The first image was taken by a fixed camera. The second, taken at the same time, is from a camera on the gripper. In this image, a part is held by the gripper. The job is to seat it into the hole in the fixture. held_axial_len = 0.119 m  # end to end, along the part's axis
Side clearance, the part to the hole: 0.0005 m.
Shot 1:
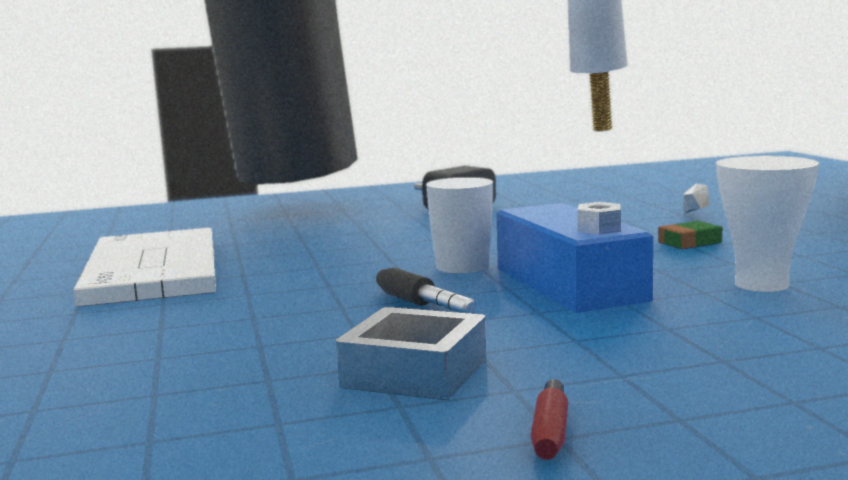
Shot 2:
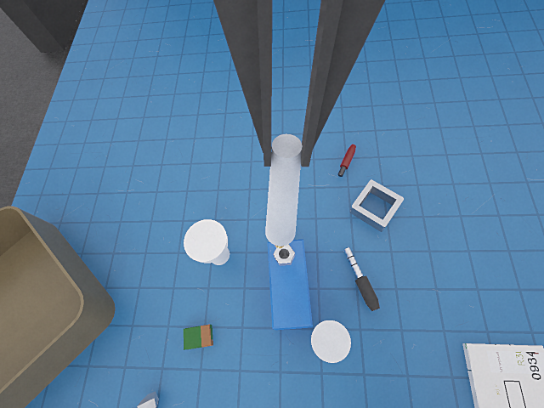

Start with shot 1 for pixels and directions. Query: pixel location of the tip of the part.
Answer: (602, 129)
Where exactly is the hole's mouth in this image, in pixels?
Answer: (599, 206)
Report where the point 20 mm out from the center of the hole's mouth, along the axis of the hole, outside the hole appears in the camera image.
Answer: (599, 154)
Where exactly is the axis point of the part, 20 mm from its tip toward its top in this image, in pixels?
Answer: (599, 76)
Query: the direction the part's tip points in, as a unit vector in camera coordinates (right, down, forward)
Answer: [0.13, 0.94, 0.32]
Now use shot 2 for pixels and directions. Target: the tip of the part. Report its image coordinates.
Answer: (279, 243)
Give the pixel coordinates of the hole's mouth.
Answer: (283, 253)
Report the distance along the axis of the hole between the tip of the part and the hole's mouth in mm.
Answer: 29.2 mm
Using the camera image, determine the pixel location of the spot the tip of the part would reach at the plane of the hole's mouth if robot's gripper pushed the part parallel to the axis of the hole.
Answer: (282, 253)
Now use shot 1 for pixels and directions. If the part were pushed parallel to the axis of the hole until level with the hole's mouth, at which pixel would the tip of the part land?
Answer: (602, 205)
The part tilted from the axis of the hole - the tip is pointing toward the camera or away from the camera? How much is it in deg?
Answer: Away, 7°
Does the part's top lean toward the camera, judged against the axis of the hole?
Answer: Yes
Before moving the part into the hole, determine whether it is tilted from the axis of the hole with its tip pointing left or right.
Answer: Right
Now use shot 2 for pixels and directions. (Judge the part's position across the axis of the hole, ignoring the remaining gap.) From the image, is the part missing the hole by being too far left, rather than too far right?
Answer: Yes
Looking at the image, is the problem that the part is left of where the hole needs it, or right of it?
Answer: It's left of it.
